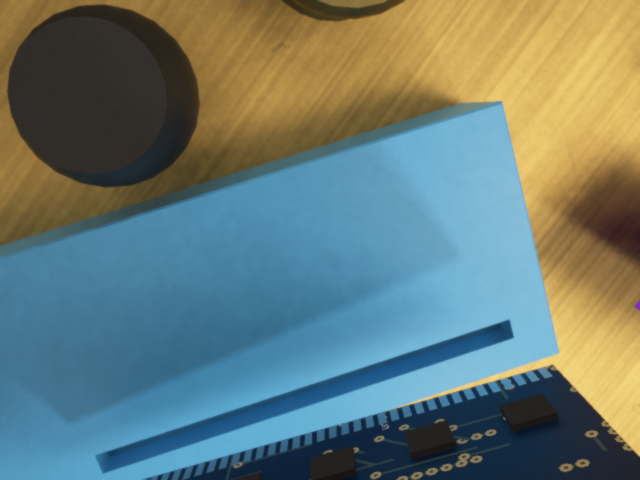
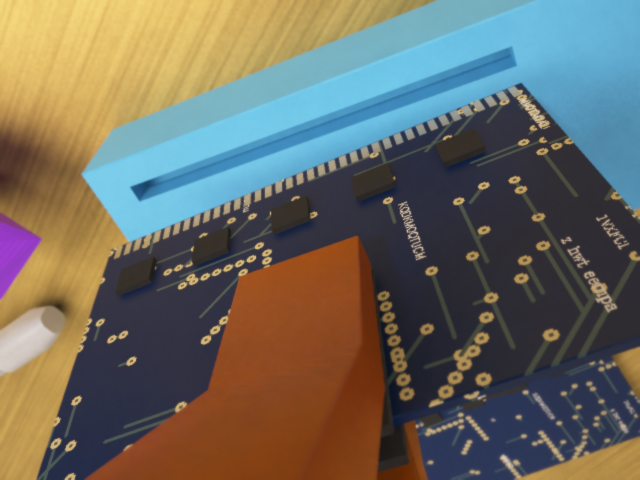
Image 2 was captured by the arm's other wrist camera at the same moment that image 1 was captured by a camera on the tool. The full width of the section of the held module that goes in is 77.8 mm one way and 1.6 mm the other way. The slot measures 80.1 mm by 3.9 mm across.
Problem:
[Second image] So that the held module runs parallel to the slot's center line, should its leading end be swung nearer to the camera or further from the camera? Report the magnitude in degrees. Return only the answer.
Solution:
1 deg nearer

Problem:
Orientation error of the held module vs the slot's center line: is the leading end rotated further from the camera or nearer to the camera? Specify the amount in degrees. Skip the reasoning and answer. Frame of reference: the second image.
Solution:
1 deg further

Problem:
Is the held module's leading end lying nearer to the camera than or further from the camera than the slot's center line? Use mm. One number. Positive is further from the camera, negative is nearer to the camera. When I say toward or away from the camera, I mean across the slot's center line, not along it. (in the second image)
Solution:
+1

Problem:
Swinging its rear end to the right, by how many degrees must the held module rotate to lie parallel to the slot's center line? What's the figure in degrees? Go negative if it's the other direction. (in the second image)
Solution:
-7

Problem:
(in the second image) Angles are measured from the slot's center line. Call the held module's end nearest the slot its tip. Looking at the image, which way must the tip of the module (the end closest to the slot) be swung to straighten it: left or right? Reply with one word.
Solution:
right

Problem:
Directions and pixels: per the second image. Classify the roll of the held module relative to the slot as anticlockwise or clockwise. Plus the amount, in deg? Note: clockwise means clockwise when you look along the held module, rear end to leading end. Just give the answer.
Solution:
0 deg
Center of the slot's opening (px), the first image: (308, 395)
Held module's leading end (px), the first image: (316, 434)
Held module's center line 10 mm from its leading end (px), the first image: (316, 468)
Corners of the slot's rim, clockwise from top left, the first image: (94, 455), (509, 319), (514, 338), (102, 473)
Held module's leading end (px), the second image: (306, 174)
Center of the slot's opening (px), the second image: (309, 130)
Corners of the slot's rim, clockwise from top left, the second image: (129, 186), (512, 46), (517, 65), (139, 201)
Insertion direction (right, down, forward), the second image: [0.04, -0.58, 0.82]
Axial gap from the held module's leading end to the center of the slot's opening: 16 mm
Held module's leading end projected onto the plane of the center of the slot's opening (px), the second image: (310, 133)
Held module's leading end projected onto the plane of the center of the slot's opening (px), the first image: (307, 392)
